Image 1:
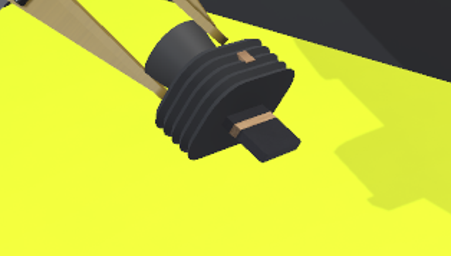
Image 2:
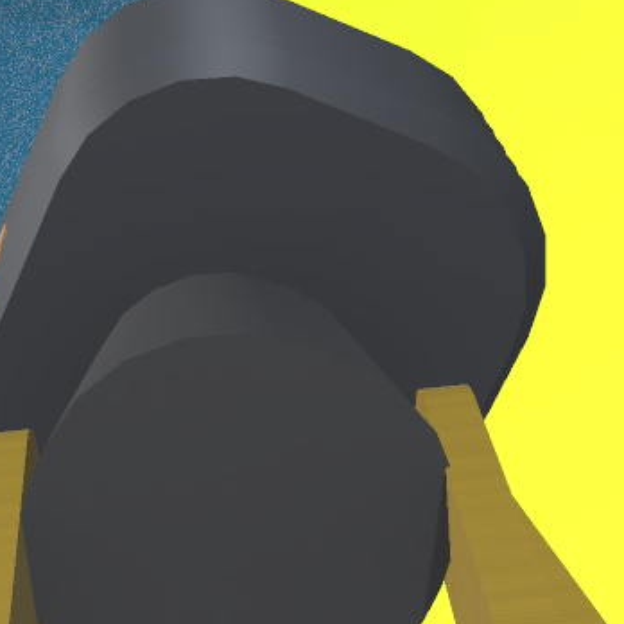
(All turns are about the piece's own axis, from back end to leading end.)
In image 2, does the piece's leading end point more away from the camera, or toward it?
away

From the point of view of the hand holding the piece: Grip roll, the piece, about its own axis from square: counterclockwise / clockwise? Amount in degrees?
clockwise, 28 deg
